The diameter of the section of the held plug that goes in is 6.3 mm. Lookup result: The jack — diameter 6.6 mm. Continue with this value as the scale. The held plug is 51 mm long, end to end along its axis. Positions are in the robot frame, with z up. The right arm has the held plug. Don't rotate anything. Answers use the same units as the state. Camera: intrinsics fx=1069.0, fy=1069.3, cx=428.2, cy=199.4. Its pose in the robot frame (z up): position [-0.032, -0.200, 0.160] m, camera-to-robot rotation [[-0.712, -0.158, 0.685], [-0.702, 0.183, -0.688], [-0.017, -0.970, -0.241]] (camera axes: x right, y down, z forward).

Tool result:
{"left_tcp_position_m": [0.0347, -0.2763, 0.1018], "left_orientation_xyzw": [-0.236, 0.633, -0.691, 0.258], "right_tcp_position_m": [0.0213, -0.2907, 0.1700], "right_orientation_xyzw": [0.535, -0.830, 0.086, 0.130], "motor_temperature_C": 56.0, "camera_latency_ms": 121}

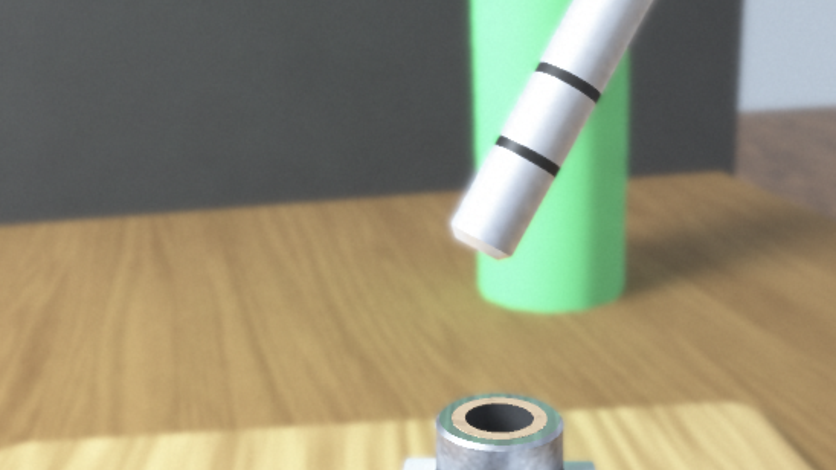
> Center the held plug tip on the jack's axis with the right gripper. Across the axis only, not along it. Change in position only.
[-0.0005, -0.0025, 0.0000]
